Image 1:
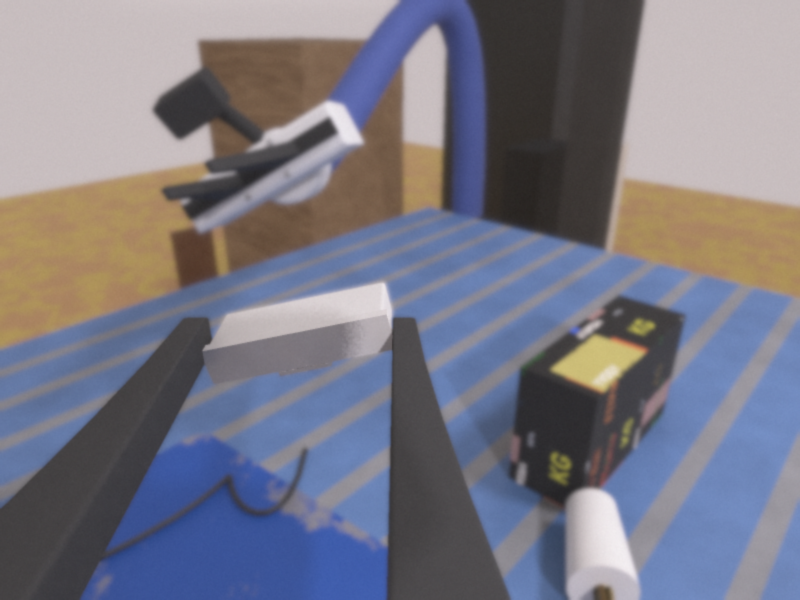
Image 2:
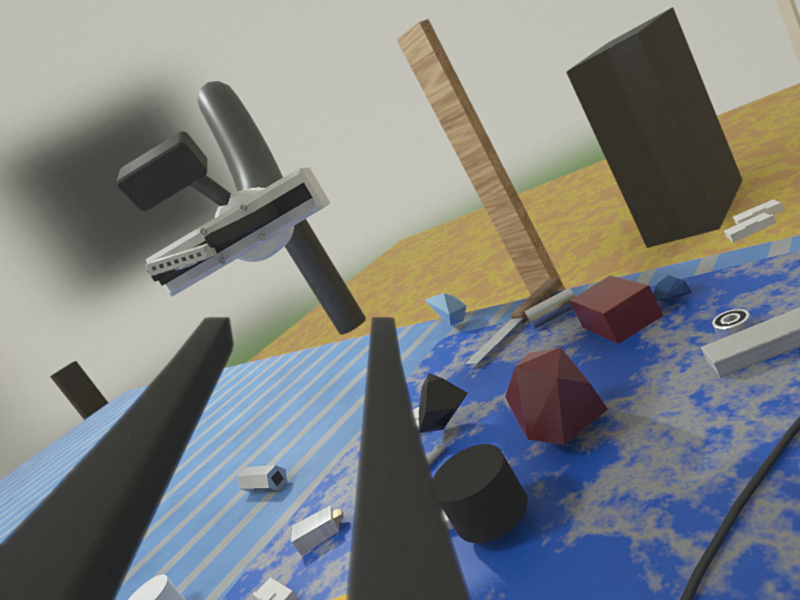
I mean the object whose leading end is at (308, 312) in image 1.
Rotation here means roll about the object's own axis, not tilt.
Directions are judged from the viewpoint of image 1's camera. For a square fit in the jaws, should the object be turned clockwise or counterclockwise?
clockwise
